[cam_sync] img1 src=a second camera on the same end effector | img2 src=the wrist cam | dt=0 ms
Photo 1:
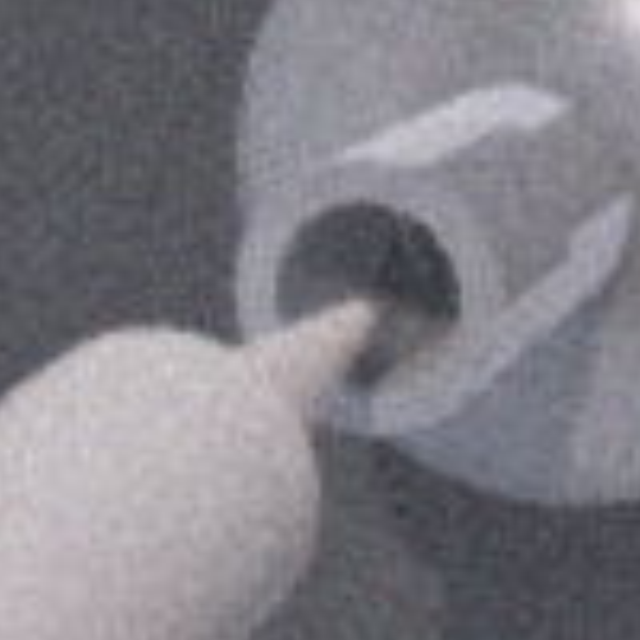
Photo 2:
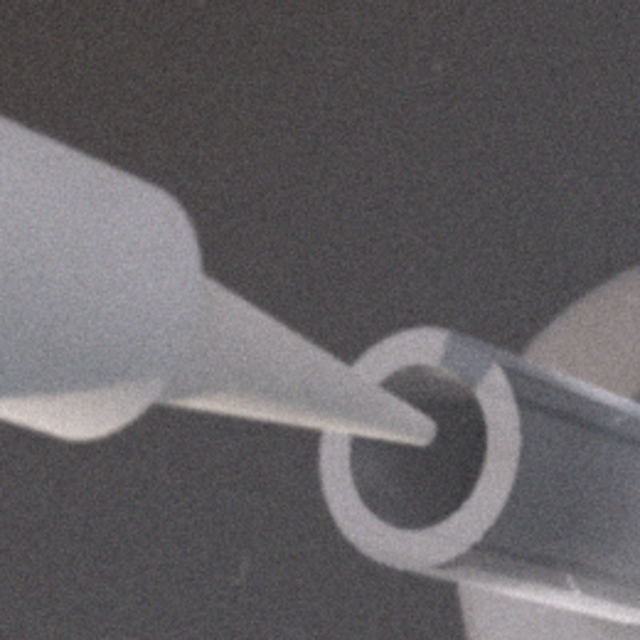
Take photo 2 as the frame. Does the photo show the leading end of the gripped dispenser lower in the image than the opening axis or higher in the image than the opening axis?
higher
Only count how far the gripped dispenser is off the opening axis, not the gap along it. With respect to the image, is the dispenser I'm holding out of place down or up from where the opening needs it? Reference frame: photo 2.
up
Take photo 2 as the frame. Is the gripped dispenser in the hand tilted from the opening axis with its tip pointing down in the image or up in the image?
down
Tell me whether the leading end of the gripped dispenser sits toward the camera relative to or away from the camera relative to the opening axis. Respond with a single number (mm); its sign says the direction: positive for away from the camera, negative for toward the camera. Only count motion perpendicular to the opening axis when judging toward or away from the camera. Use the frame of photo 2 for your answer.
-0.5
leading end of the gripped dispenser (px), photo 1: (358, 316)
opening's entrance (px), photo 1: (366, 298)
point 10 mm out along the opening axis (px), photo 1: (314, 332)
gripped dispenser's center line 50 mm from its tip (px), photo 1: (53, 583)
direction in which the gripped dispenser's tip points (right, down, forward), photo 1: [0.27, -0.35, 0.90]
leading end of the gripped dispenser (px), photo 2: (424, 431)
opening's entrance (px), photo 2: (416, 445)
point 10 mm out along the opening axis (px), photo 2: (337, 421)
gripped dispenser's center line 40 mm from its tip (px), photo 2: (50, 288)
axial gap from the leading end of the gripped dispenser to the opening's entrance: 0.2 mm
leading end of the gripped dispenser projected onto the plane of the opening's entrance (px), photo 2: (426, 432)
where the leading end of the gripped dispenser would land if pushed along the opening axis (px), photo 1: (359, 316)
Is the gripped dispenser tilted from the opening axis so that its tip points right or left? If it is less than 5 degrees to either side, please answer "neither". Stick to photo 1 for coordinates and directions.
neither
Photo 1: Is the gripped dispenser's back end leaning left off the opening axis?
no
